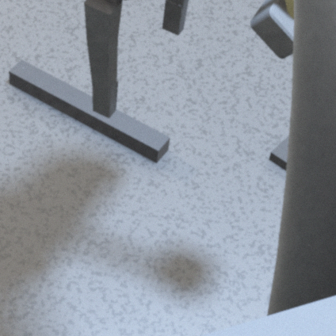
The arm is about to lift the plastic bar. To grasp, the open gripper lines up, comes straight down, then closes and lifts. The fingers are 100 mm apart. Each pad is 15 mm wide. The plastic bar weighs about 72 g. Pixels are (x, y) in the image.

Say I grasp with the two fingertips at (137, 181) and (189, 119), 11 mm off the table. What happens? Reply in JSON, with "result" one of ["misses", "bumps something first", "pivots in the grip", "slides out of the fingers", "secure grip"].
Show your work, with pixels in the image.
Way in: clear.
The fingers overlap it by 9 mm from their tips.
Width at the pads: 21 mm
Once gripped, the pads press on it head-on.
Weight: about 72 g
Center of mass: (87, 109), 91 mm horizontally from the middle of where it's gripped
The pads can hold that.
Answer: {"result": "secure grip"}
